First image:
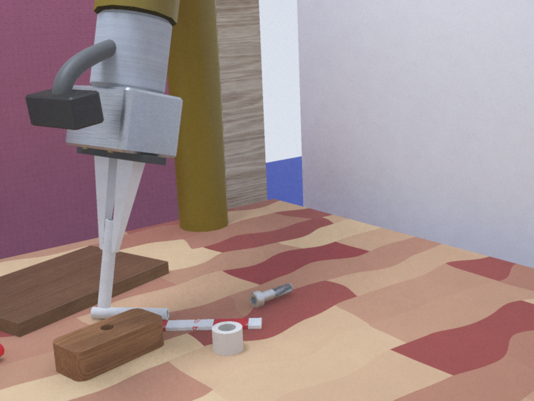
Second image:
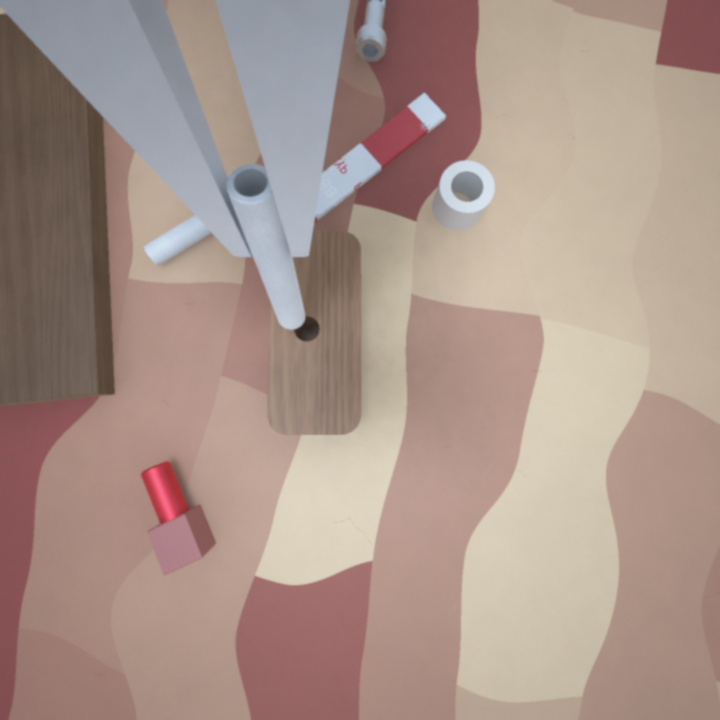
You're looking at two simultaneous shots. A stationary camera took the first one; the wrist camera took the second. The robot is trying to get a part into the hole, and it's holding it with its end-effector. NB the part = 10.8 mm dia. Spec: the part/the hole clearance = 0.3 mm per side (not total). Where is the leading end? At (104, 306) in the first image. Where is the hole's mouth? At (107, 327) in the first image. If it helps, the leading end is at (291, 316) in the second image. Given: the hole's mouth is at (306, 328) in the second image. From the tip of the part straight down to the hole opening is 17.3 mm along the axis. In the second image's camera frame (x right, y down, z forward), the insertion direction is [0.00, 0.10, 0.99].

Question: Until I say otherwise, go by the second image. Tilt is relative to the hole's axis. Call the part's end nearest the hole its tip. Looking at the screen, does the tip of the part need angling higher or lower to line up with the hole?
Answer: Higher

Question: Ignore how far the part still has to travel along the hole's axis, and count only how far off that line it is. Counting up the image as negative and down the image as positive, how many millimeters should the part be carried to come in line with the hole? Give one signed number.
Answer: +1.8 mm

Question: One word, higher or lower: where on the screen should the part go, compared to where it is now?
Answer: lower

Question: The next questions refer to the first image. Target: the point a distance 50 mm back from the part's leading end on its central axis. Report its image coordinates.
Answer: (109, 248)

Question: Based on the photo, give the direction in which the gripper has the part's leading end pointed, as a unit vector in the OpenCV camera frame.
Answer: [-0.12, 0.99, 0.12]

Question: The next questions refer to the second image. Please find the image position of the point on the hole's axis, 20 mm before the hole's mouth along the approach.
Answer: (300, 319)

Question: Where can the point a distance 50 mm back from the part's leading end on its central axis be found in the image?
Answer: (269, 245)

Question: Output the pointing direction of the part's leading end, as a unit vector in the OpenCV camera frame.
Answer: [-0.04, 0.30, 0.95]

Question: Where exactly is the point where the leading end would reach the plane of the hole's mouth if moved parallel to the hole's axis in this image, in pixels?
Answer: (298, 324)

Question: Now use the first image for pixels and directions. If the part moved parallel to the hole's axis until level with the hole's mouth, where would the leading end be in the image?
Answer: (106, 325)
